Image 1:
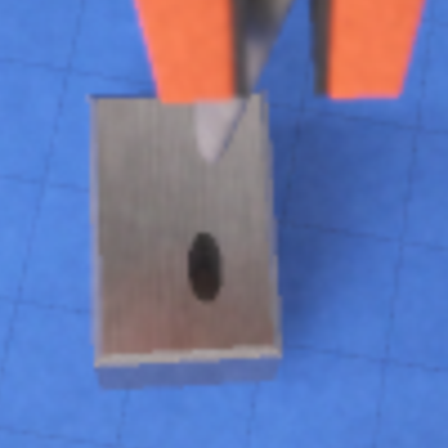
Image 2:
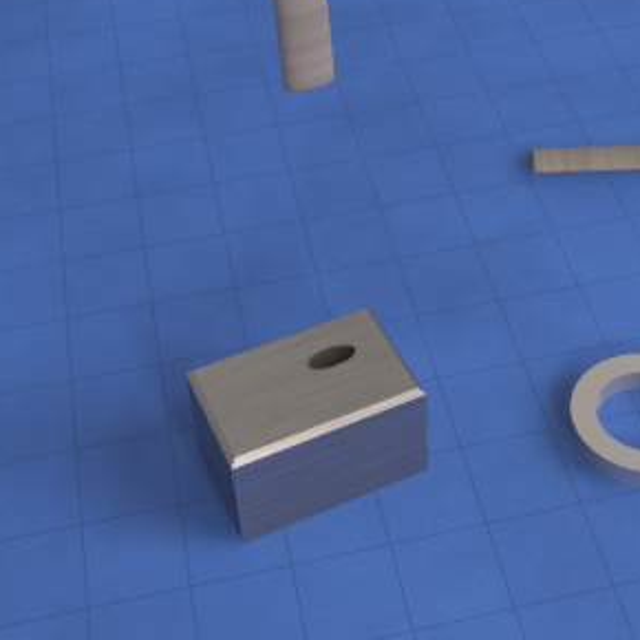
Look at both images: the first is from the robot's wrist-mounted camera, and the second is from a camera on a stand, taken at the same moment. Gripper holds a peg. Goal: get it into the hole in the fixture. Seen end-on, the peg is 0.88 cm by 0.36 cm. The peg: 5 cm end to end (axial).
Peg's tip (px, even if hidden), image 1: [211, 123]
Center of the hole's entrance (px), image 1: [205, 267]
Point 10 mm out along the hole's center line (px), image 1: [205, 250]
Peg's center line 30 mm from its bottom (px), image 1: [255, 15]
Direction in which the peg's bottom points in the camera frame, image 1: [-0.20, 0.33, 0.92]
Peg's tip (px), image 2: [309, 85]
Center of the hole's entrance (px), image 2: [331, 357]
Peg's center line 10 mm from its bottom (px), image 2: [304, 32]
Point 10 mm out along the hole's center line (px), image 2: [328, 320]
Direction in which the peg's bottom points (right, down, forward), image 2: [0.06, 0.85, 0.53]
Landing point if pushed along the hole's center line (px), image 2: [331, 357]
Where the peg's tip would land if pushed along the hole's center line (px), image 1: [205, 267]
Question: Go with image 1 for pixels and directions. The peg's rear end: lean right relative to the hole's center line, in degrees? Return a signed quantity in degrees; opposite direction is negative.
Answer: +6
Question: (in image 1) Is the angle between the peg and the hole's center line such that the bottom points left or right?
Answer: Left
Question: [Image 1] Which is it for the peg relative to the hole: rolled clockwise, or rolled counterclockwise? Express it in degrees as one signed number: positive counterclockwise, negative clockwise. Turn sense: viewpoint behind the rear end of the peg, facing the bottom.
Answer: -1
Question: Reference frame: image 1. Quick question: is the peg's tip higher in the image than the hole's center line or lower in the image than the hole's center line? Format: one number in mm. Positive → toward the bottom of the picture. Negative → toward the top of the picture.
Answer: +0.1
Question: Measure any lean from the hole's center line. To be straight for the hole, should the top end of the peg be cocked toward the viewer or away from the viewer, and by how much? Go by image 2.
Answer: Toward the viewer, 6°
